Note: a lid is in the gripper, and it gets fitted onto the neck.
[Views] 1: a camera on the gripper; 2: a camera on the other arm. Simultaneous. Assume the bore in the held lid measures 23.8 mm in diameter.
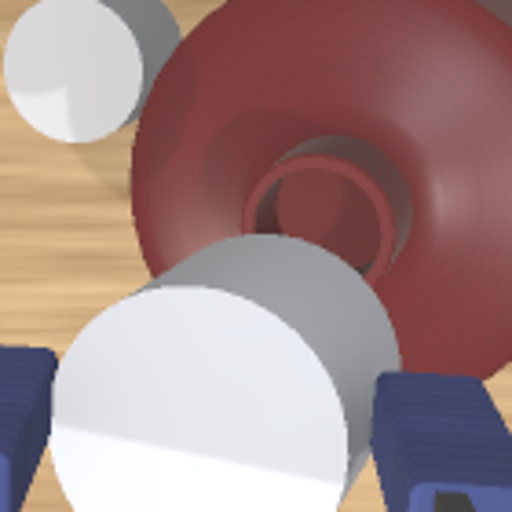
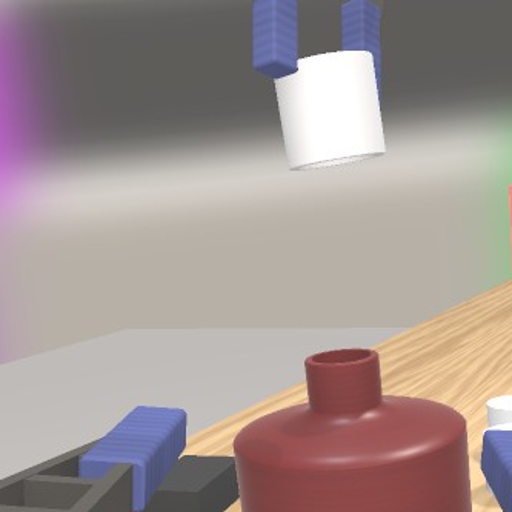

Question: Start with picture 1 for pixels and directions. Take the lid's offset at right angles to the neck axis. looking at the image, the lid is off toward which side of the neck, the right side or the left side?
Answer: the right side

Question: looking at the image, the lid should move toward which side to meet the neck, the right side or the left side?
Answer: the left side

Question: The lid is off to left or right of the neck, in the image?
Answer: Right

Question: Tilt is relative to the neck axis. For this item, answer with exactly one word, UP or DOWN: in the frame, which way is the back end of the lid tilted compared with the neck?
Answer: UP
